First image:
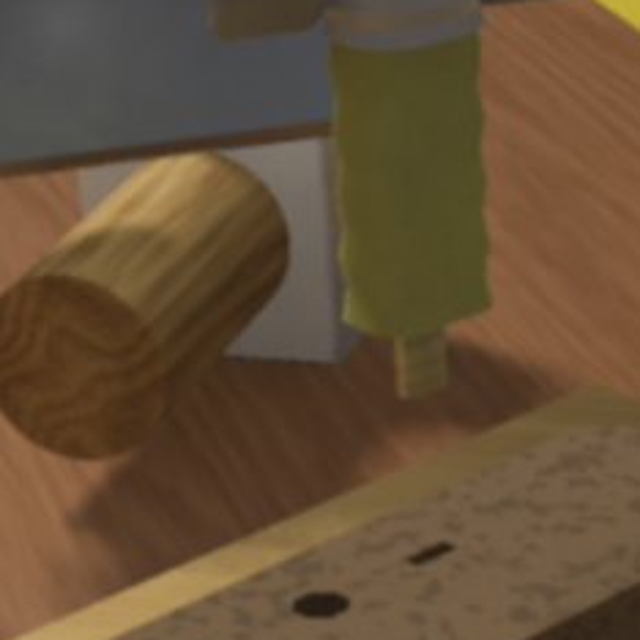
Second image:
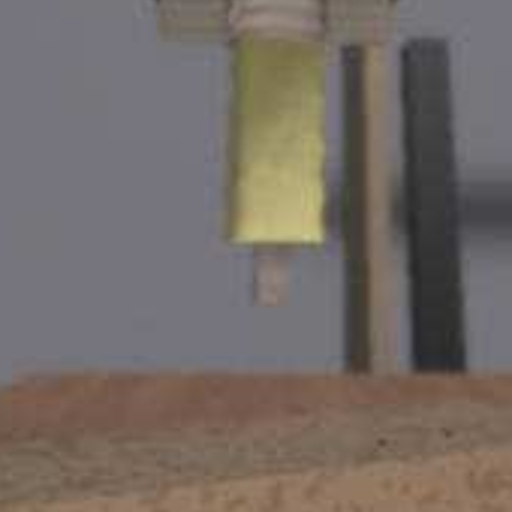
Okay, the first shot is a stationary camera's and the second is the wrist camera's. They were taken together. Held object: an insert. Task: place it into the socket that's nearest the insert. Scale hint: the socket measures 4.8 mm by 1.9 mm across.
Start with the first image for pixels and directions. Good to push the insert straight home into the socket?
Not yet. Twist the insert 4.5° counterclockwise, as seen from its back end. Then push it straight in.
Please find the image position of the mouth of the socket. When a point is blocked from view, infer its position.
(430, 553)
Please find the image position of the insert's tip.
(422, 390)
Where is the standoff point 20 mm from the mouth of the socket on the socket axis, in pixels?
(418, 335)
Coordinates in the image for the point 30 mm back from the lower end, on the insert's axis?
(403, 37)
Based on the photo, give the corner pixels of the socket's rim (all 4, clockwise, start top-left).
(402, 560), (443, 540), (458, 547), (417, 566)
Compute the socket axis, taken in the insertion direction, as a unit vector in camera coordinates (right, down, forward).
[0.04, 0.89, 0.46]
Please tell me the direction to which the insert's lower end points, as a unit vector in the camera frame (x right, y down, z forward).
[0.04, 0.89, 0.46]
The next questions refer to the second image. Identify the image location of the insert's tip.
(271, 305)
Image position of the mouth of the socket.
(269, 453)
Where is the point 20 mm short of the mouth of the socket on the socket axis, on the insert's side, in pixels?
(273, 260)
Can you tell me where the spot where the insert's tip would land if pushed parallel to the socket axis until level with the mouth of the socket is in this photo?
(268, 453)
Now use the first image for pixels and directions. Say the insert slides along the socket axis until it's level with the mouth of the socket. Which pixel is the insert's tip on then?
(431, 553)
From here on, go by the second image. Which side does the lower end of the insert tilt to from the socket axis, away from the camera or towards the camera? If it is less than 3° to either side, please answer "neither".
neither
